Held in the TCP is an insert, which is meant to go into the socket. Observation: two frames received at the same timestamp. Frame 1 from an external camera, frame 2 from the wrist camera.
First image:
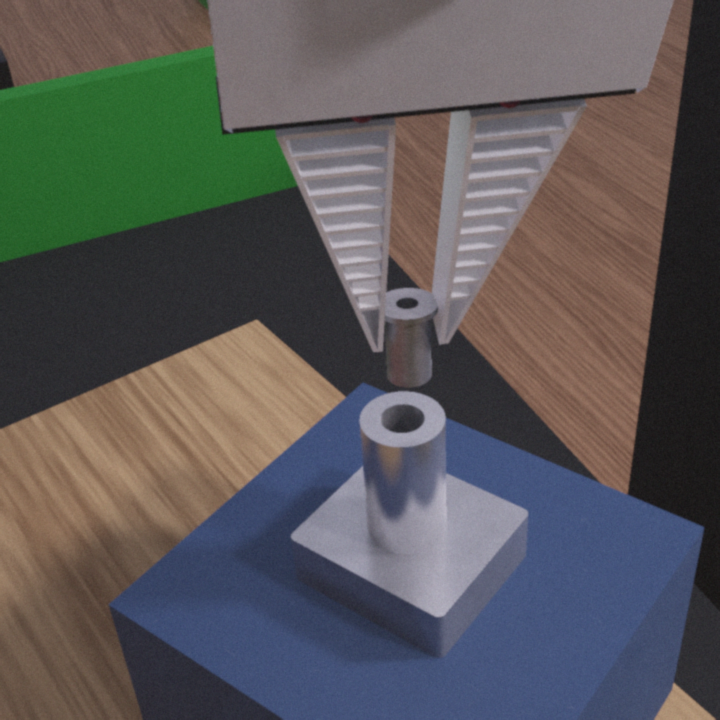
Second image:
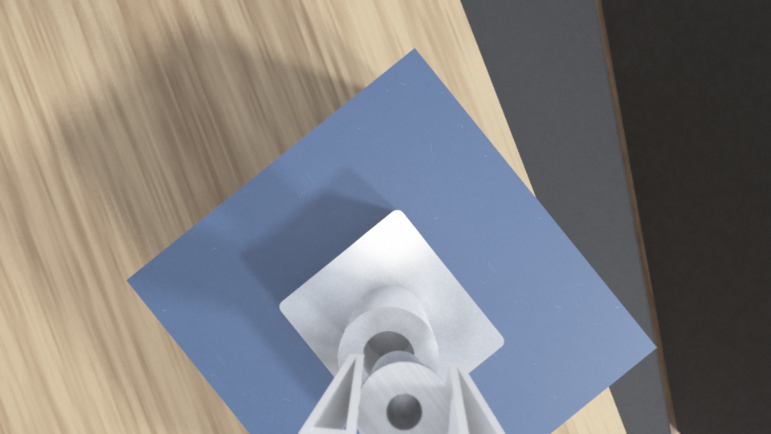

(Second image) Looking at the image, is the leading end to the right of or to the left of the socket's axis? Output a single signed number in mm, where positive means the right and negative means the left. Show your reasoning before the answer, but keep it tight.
Leading end at (398, 380), socket at (388, 357)
Gap along the axis ≈ 18.0 mm
Pushed straight in, it lands at (397, 360)
Its miss has a component of 9.5 px to the right
Scale that way ≈ 3.62 px/mm
Offset = 9.5 / 3.62 = 2.6 mm
Answer: 2.6
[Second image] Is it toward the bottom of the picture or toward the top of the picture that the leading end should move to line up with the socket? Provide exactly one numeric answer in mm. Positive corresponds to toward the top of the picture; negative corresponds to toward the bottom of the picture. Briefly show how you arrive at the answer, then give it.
Leading end at (398, 380), socket at (388, 357)
Gap along the axis ≈ 18.0 mm
Pushed straight in, it lands at (397, 360)
Its miss has a component of 2.9 px toward the bottom of the picture
Scale that way ≈ 3.62 px/mm
Offset = 2.9 / 3.62 = 0.8 mm
Answer: 0.8
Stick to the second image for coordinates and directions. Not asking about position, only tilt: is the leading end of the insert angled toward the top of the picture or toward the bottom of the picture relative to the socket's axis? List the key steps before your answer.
Leading end at (398, 380)
20 mm back along its center line: (402, 403)
If it were straight, that would be at (400, 409)
The difference has a component of 6.8 px toward the top of the picture
At about 4.93 px/mm, that's 6.8 / 4.93 = 1.4 mm
Its back end leans asin(1.4 / 20) = 4° that way, so its leading end points toward the bottom of the picture
Answer: down
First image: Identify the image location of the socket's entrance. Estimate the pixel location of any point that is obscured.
(402, 418)
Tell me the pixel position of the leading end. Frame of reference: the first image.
(409, 374)
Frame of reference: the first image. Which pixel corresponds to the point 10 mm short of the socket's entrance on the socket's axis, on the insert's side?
(401, 394)
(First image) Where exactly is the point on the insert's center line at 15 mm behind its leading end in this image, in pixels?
(408, 334)
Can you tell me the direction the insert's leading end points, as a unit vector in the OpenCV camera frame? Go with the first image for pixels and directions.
[0.05, 0.84, 0.54]
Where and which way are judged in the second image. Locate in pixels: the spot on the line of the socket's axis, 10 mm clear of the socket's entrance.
(388, 367)
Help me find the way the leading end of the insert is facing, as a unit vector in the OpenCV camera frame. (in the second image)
[-0.03, 0.07, 1.00]
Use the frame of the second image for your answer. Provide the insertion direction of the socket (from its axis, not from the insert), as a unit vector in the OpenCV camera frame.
[0.00, 0.01, 1.00]
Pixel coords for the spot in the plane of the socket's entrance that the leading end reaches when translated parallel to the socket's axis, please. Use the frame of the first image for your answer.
(410, 418)
